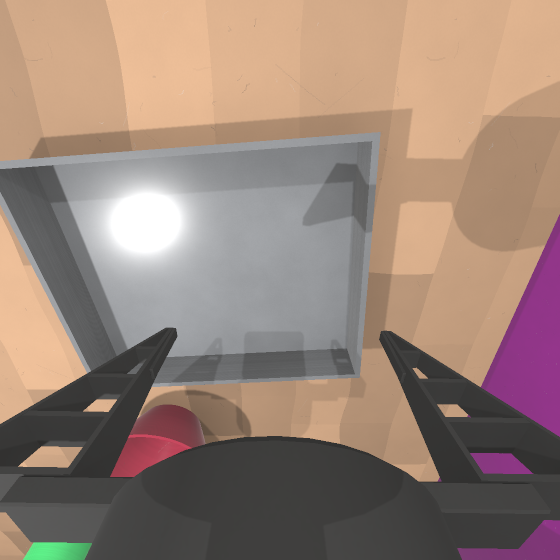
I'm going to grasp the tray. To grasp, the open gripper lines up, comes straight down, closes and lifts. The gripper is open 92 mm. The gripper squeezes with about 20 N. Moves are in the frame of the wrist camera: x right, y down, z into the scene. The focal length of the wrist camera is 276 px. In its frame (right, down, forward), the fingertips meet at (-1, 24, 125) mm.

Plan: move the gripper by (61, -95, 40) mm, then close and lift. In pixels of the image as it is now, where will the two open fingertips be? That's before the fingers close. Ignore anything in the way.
(303, 161) and (456, 164)

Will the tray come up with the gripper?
Yes
